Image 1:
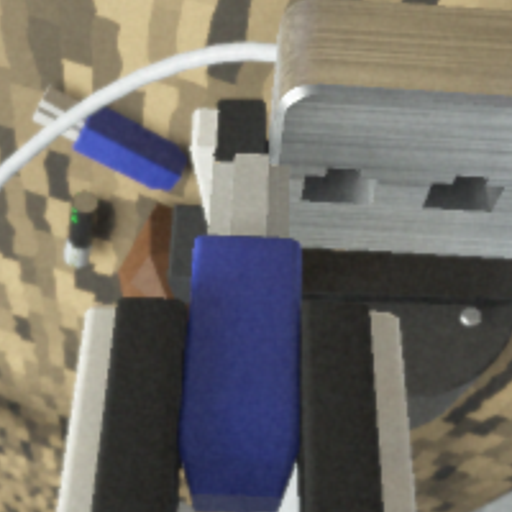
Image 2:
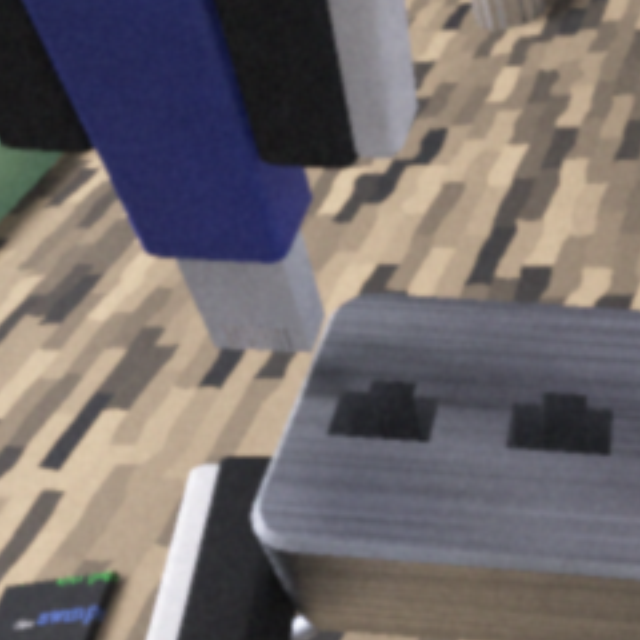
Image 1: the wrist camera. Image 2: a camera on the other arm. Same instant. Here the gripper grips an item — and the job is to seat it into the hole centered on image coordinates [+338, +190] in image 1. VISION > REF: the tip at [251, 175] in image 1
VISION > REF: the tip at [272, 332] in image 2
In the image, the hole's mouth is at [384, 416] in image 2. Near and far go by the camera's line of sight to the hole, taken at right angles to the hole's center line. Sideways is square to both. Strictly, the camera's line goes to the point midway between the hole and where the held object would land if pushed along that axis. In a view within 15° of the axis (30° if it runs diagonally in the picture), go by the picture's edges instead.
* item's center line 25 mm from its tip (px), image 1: [244, 319]
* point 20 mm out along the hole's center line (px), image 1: [341, 294]
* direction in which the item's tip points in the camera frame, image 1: [0.03, -0.87, 0.50]
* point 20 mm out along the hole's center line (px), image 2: [350, 281]
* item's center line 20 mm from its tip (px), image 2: [217, 185]
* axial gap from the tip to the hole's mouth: 0.0044 m
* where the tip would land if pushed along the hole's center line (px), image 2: [281, 359]
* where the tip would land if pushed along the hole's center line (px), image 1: [252, 153]
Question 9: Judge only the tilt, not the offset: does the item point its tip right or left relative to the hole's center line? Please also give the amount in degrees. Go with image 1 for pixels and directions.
0°
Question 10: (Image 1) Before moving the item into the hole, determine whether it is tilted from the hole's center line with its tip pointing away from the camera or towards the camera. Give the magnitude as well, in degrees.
0°
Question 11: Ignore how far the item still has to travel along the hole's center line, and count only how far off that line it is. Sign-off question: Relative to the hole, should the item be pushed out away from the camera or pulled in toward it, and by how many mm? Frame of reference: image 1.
Out away from the camera, 9.5 mm
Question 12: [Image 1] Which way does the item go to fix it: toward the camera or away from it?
Away from the camera, 9.5 mm.
